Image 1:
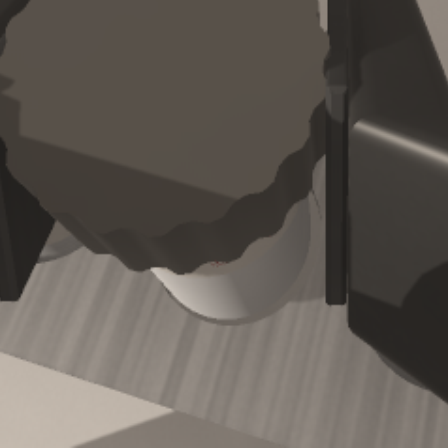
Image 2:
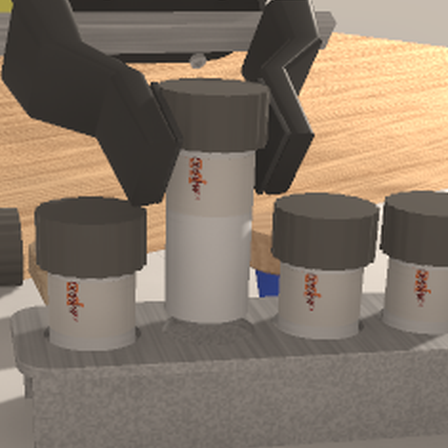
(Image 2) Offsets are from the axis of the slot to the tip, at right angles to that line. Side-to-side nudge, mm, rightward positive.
0.7 mm

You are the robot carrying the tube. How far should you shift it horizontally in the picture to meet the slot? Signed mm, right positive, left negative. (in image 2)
+0.7 mm

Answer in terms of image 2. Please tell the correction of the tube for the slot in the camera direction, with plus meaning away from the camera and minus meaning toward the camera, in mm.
-1.3 mm

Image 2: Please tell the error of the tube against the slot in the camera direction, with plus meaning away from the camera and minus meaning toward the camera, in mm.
+1.3 mm

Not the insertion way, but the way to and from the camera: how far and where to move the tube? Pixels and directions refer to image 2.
1.3 mm closer to the camera
